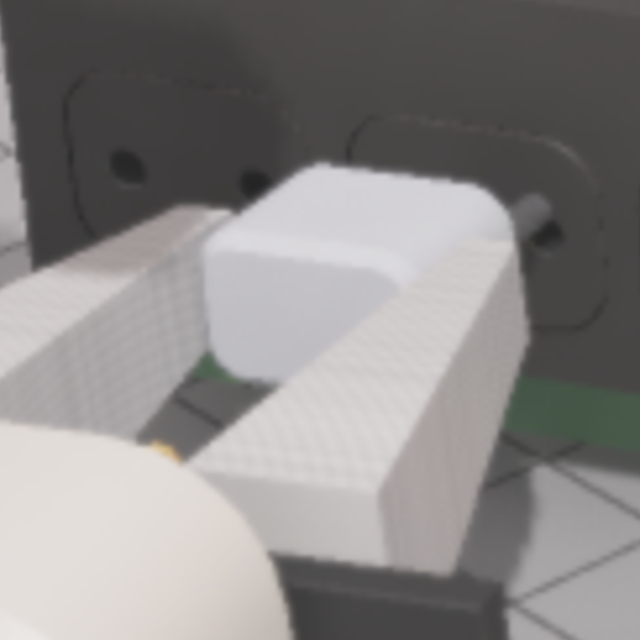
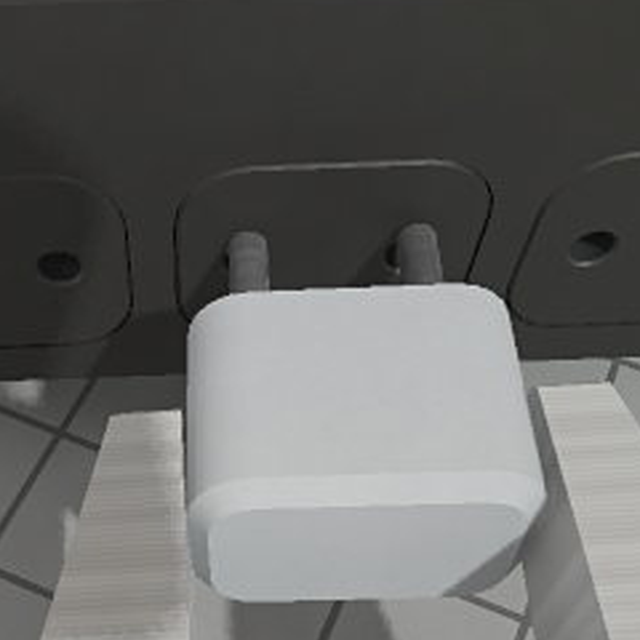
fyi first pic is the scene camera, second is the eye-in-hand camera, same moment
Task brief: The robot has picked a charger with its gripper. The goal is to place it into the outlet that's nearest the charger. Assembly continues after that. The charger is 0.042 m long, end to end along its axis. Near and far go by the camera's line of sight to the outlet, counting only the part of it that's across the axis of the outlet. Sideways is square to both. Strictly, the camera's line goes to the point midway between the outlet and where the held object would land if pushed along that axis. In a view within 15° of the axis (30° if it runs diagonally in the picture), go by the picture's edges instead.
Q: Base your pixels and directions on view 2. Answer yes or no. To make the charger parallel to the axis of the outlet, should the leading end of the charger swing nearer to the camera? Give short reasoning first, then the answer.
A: Leading end at [331, 239]
30 mm back along its center line: [351, 451]
If it were straight, that would be at [361, 465]
The difference has a component of 13.9 px nearer to the camera
At about 5.13 px/mm, that's 13.9 / 5.13 = 2.7 mm
Its back end leans asin(2.7 / 30) = 5° that way, so its leading end points further from the camera
Answer: Yes

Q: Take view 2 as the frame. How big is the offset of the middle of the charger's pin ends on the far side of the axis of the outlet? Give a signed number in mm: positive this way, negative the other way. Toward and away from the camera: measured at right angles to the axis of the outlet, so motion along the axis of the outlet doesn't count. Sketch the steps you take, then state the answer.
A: View 2: leading end at [331, 239], outlet at [326, 259]
View 1: leading end at [471, 199], outlet at [476, 224]
Let g be the gap along the axis, d the offset away from view 2's camera, and s the offset to the right in view 2
s ≈ 0.8 mm
In view 2 it looks -2.0 mm out along the axis: 0.75 g + 0.67 d = -2.0
In view 1 it looks -2.6 mm across the axis (right is positive): 0.8 d + 0.59 s = -2.6
Solving: g = 0.8 mm, d = -3.8 mm
Answer: -3.8

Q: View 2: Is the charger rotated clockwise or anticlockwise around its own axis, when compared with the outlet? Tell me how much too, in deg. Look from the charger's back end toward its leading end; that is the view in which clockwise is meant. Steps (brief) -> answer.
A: Across its leading end, its midline runs from [229, 244] to [433, 235]
Matched to the outlet, that would run from [229, 240] to [433, 239]
So it's rolled about 3° anticlockwise
Answer: Anticlockwise, 3 degrees

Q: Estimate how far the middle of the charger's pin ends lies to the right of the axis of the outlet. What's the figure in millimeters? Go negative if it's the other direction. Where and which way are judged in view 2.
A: 0.8

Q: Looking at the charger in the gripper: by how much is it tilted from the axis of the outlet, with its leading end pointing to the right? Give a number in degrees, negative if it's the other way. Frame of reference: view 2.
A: 1

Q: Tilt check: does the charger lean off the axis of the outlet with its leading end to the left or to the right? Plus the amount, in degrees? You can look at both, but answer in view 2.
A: Right, 1 degree
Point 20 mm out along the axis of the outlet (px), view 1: [408, 295]
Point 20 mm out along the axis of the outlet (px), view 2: [344, 400]
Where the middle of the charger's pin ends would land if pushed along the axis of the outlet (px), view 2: [330, 235]
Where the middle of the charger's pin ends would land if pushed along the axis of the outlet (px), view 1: [474, 197]
